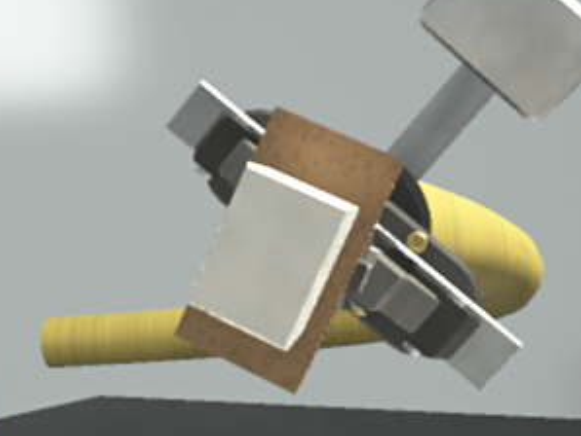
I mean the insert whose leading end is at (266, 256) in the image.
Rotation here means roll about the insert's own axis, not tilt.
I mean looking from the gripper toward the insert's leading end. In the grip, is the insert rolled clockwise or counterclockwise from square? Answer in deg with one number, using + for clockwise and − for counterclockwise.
+16
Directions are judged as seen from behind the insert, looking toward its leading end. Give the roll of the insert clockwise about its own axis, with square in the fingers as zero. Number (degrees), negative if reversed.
+16
